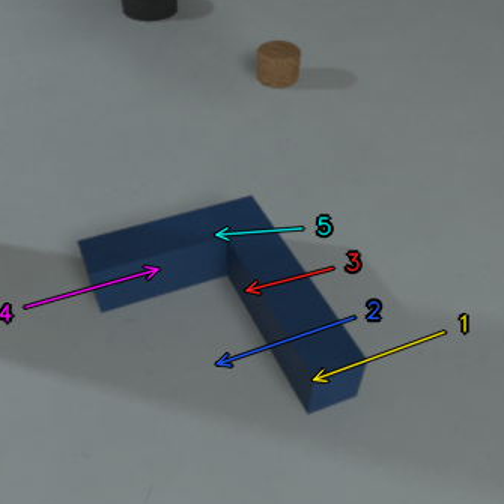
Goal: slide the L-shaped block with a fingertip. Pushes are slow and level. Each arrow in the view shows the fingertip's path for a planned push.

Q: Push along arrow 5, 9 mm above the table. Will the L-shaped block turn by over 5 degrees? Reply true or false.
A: true
